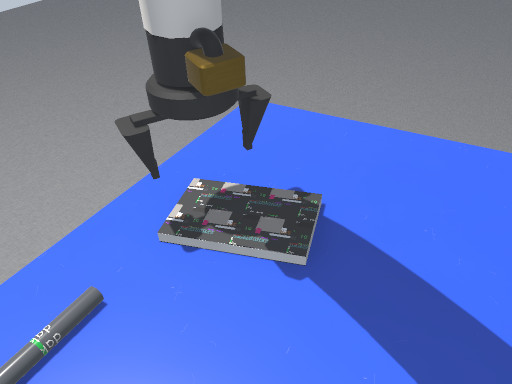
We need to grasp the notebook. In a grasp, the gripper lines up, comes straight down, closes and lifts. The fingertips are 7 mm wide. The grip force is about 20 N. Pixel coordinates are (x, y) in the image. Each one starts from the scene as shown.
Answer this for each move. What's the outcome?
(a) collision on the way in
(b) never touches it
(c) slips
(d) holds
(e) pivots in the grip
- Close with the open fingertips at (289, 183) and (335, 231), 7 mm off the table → c
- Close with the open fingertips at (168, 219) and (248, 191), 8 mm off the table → a
